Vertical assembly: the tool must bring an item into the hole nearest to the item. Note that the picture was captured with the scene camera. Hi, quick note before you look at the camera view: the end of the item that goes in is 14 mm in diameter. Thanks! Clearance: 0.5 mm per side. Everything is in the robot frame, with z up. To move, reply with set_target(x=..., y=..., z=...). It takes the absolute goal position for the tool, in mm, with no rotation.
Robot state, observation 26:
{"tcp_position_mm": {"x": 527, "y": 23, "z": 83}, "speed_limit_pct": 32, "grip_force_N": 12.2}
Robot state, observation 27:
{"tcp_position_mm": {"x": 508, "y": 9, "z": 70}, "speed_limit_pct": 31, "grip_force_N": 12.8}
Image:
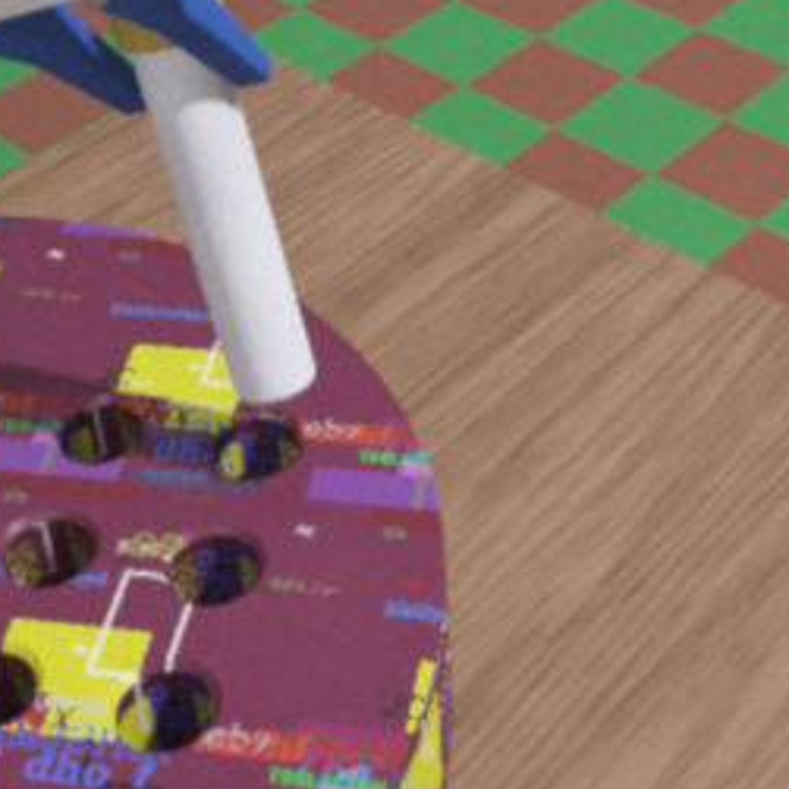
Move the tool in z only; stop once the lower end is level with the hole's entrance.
set_target(x=508, y=9, z=55)
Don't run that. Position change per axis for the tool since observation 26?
{"x": -19, "y": -14, "z": -13}
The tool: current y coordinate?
9
